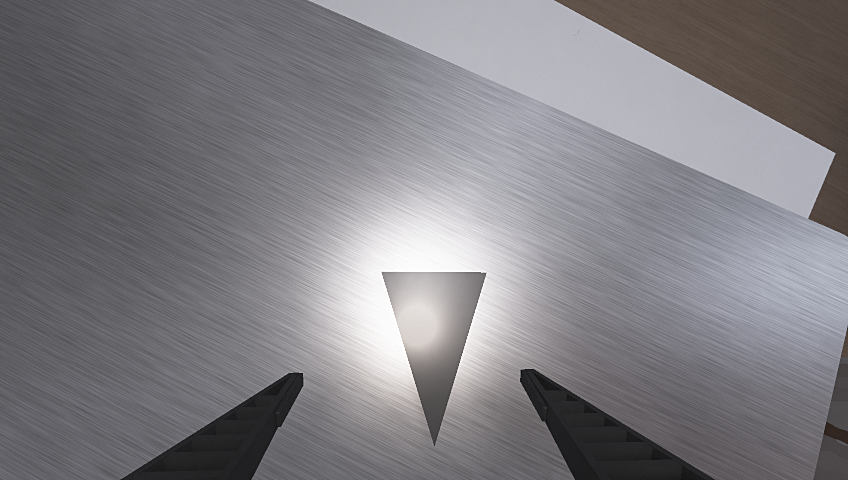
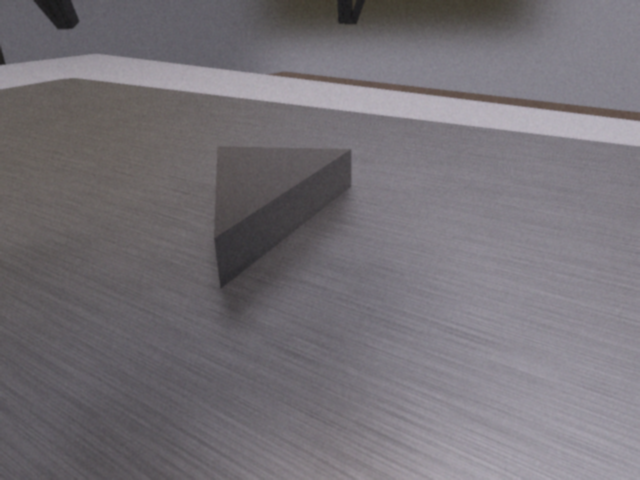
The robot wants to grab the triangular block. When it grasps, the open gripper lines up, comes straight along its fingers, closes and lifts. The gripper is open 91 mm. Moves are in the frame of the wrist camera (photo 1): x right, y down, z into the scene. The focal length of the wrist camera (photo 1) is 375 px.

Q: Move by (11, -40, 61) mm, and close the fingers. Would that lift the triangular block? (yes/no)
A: no

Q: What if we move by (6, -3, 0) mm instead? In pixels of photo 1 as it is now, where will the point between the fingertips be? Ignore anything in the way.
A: (427, 369)

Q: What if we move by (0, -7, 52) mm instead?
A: (415, 330)

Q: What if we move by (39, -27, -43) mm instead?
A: (535, 340)

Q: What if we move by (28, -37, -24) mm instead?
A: (490, 298)

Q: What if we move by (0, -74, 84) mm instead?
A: (416, 214)

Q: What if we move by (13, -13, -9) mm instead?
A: (446, 353)

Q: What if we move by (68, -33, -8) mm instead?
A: (582, 302)

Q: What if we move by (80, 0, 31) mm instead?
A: (574, 354)
